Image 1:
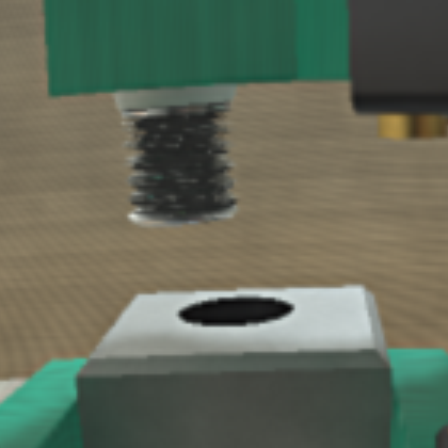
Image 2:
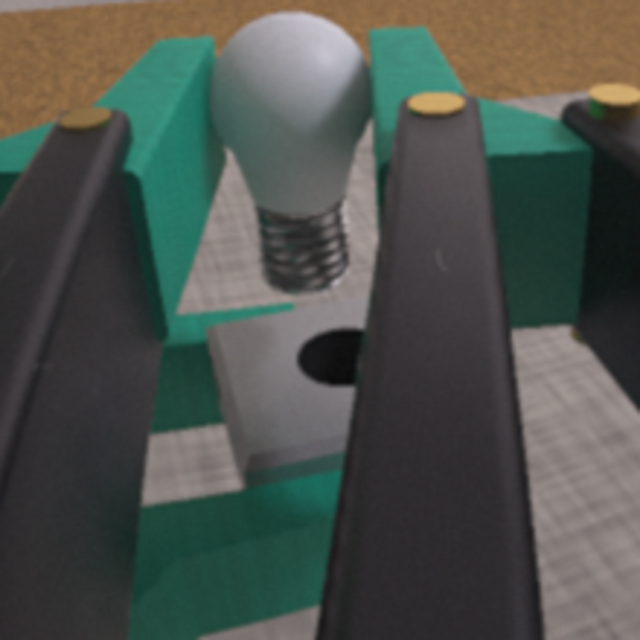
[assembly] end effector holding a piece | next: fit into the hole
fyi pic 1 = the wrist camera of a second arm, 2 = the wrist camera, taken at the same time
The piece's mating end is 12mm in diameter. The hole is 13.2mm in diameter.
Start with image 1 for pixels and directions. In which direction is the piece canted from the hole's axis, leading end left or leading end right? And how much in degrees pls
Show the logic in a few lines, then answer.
Leading end at (184, 217)
10 mm back along its center line: (177, 123)
If it were straight, that would be at (178, 123)
The difference has a component of 1.3 px left
At about 9.6 px/mm, that's 1.3 / 9.6 = 0.1 mm
Its rear end leans asin(0.1 / 10) = 1° that way, so its leading end points right
So: right, 1 degree
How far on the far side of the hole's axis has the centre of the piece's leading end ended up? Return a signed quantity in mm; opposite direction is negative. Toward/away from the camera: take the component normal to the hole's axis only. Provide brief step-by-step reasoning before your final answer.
Image 1: leading end at (184, 217), hole at (235, 310)
Image 2: leading end at (305, 273), hole at (345, 356)
Let g be the gap along the axis, d the offset away from image 1's camera, and s the offset to the right in image 1
s ≈ -5.1 mm
In image 1 it looks 10.3 mm out along the axis: 0.97 g + 0.25 d + 0.01 s = 10.3
In image 2 it looks -4.4 mm across the axis (right is positive): 0.93 d + 0.36 s = -4.4
Solving: g = 11.4 mm, d = -2.8 mm
So: -2.8
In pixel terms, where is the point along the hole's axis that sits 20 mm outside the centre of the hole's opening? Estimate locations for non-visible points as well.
(227, 132)
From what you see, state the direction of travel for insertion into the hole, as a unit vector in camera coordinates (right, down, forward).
[0.03, 0.93, 0.37]
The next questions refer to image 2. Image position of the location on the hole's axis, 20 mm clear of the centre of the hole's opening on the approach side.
(336, 228)
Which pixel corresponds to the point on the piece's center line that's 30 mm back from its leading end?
(288, 52)
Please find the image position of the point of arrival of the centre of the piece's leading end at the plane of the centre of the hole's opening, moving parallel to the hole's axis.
(312, 341)
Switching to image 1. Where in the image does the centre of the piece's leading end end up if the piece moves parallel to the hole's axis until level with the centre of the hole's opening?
(190, 320)
